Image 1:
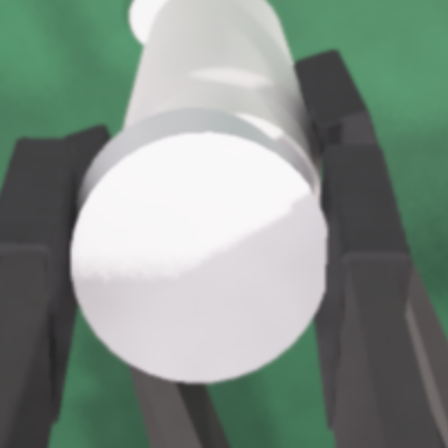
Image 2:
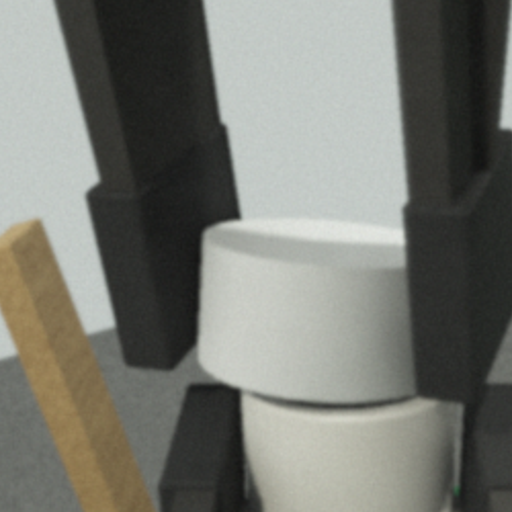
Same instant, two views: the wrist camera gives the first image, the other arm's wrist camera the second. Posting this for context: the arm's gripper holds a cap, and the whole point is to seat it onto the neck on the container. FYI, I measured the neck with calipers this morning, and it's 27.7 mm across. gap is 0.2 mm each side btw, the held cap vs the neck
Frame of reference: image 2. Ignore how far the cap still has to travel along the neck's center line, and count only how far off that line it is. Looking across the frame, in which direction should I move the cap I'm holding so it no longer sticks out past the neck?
To the right.
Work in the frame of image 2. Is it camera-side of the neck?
No.
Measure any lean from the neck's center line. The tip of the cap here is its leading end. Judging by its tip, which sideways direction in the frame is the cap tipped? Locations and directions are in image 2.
Left
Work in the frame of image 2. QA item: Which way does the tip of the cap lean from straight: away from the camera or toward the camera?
The tip leans 2° toward the camera.
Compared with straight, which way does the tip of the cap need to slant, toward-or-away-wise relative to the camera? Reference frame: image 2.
Away from the camera
